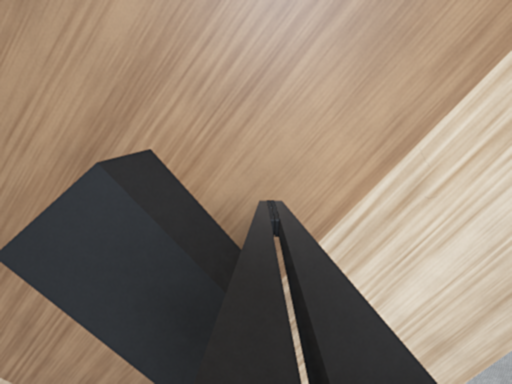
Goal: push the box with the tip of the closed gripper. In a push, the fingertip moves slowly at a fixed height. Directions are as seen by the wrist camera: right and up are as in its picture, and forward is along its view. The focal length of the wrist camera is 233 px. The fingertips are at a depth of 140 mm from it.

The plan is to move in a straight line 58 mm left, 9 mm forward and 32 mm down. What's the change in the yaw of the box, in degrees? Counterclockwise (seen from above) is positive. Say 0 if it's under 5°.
0

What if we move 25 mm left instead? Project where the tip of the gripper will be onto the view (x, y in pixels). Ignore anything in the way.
(228, 206)
